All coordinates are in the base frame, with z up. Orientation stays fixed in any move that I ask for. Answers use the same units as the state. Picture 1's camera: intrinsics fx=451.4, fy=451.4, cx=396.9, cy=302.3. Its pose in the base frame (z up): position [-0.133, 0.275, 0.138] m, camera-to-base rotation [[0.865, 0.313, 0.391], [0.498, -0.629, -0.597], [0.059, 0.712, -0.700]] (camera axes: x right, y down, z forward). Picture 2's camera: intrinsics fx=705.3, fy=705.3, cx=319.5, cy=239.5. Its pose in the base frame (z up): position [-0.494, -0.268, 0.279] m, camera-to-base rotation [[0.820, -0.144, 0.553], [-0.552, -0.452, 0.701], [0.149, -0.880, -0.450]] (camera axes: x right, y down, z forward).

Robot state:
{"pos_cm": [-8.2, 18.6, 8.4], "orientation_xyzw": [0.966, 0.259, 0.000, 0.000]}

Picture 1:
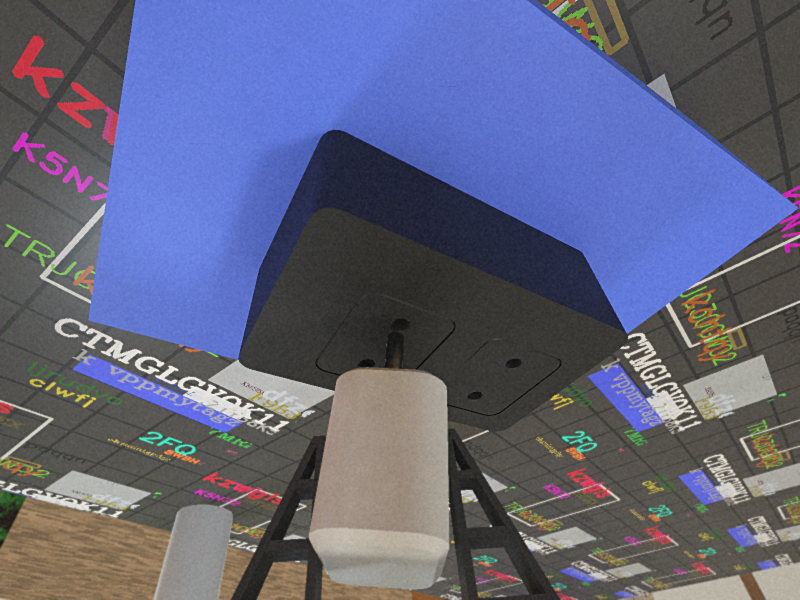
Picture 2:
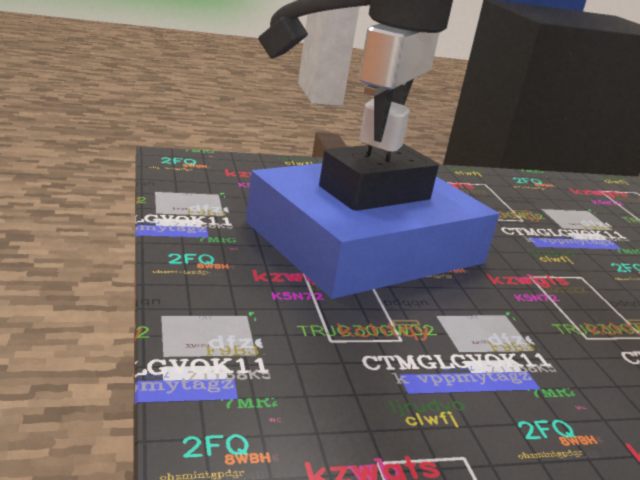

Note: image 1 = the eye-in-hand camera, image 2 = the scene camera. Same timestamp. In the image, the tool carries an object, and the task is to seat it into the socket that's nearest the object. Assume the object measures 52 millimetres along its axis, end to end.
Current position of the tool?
[-8.2, 18.6, 8.4]

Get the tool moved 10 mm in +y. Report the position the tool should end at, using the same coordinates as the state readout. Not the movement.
[-8.2, 19.6, 8.4]

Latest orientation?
[0.966, 0.259, 0.000, 0.000]
